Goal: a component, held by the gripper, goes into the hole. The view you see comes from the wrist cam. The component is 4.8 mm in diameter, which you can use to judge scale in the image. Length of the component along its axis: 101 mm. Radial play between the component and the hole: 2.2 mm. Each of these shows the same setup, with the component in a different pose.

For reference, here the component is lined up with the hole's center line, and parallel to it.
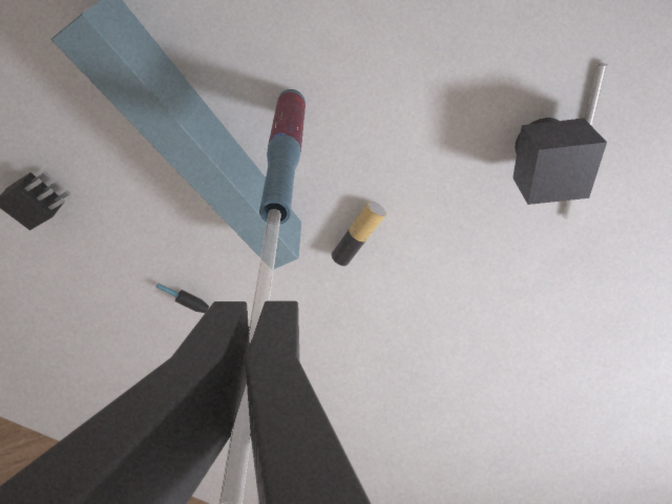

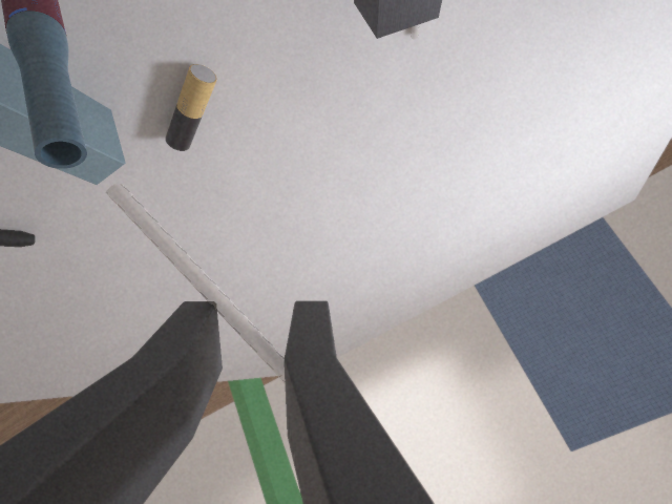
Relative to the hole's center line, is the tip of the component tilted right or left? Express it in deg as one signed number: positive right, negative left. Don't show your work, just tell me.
-28
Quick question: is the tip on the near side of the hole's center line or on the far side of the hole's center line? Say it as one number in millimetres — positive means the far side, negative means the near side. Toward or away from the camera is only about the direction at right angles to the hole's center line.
2.2
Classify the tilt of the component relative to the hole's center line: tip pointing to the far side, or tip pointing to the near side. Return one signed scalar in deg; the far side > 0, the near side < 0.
-18
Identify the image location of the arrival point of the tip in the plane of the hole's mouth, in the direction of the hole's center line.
[105, 155]
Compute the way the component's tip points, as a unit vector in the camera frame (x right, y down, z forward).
[-0.65, -0.75, -0.12]

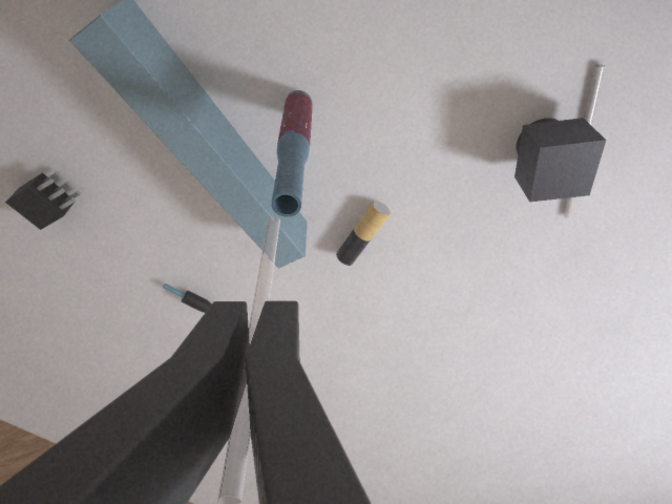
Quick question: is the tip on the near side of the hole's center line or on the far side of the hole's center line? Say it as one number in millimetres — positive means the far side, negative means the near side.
3.3
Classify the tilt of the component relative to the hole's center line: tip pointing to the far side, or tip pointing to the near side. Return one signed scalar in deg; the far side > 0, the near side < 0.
2
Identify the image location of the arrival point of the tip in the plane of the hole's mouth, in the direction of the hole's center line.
[275, 210]
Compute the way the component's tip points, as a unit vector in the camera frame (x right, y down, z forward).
[-0.02, -0.63, 0.78]

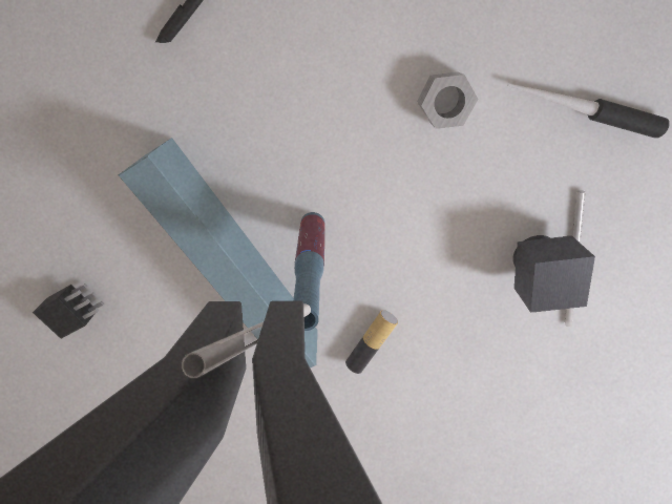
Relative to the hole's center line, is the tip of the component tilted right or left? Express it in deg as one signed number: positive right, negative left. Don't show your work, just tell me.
11
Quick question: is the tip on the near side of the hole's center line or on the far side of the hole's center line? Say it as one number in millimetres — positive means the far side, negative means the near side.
-6.2
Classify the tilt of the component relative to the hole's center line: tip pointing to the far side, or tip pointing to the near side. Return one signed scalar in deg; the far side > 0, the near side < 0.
29
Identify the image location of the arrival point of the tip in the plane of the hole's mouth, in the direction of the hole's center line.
[305, 307]
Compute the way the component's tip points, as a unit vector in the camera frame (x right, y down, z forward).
[0.14, 0.03, 0.99]

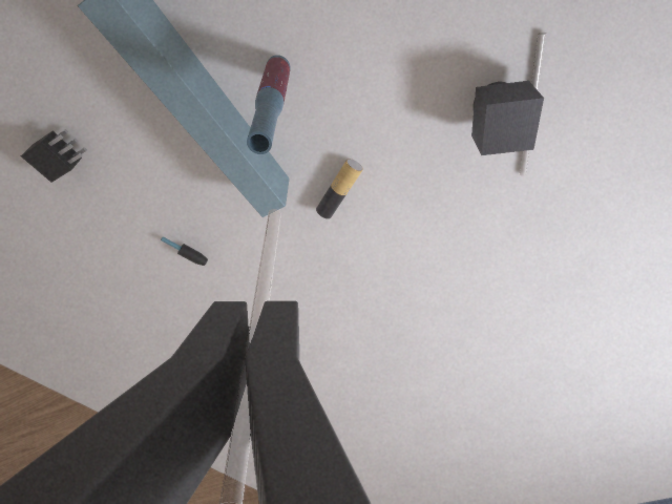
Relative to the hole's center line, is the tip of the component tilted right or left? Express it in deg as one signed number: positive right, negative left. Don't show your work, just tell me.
0
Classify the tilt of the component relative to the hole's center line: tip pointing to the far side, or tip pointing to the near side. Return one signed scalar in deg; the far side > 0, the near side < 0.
0
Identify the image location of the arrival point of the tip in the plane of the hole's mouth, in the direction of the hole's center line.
[285, 143]
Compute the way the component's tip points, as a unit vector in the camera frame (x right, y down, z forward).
[-0.01, -0.67, 0.74]

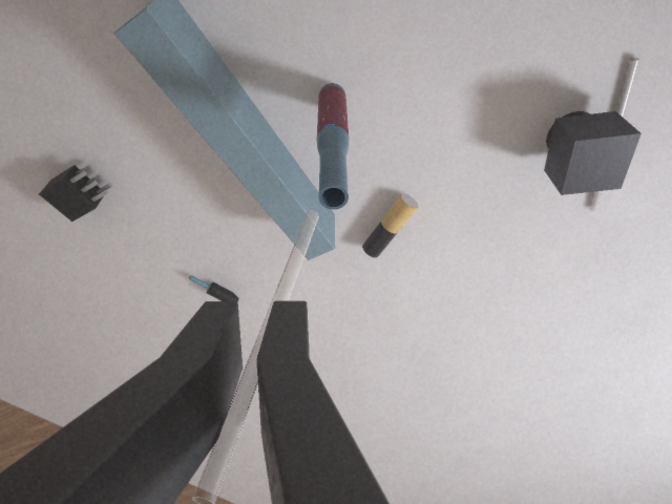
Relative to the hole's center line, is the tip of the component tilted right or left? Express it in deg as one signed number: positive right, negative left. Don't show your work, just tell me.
12
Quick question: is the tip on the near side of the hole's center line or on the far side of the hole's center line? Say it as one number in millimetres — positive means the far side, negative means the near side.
0.4
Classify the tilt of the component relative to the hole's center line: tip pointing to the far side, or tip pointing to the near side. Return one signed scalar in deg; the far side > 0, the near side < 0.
-1
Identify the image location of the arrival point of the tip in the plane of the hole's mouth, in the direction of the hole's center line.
[313, 198]
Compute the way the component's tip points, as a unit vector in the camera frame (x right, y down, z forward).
[0.19, -0.66, 0.73]

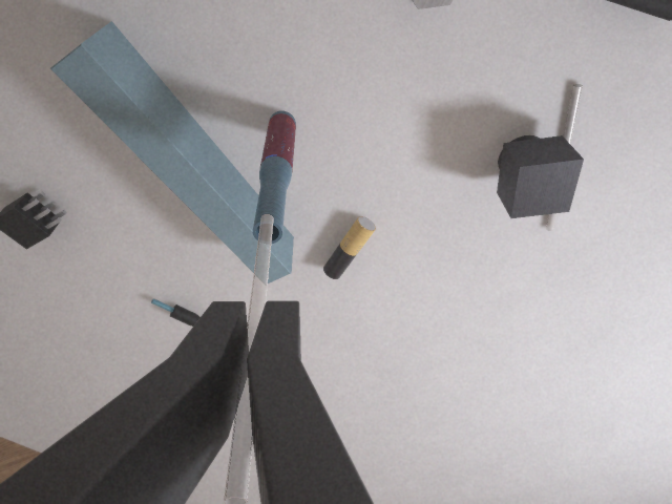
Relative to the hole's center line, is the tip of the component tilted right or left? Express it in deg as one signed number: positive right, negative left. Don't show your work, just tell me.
-1
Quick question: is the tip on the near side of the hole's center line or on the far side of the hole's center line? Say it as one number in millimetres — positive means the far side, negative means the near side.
-8.1
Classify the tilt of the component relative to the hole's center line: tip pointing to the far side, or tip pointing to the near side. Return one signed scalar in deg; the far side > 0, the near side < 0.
2
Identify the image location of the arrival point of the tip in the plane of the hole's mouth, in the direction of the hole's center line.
[267, 216]
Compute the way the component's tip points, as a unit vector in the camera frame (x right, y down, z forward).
[-0.06, -0.64, 0.77]
